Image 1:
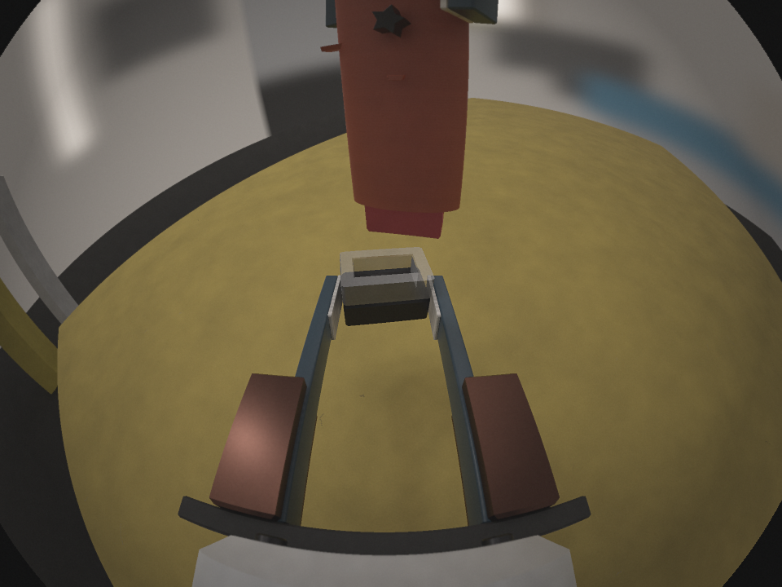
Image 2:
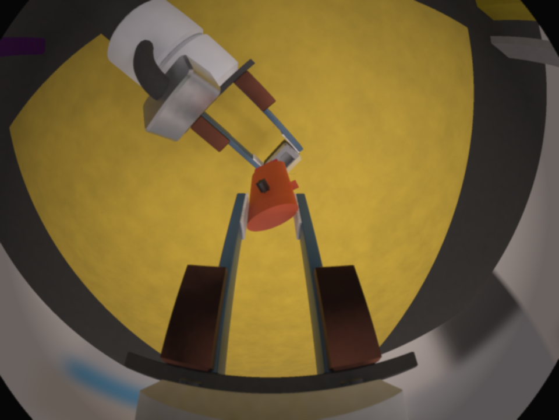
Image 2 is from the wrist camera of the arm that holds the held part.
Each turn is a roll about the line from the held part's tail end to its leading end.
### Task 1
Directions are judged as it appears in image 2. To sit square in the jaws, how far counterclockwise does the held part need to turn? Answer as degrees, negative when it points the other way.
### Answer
-27.0
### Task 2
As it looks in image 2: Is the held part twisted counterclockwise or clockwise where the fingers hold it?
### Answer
counterclockwise
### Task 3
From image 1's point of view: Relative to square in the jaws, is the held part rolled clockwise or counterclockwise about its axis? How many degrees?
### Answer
counterclockwise, 27.0°
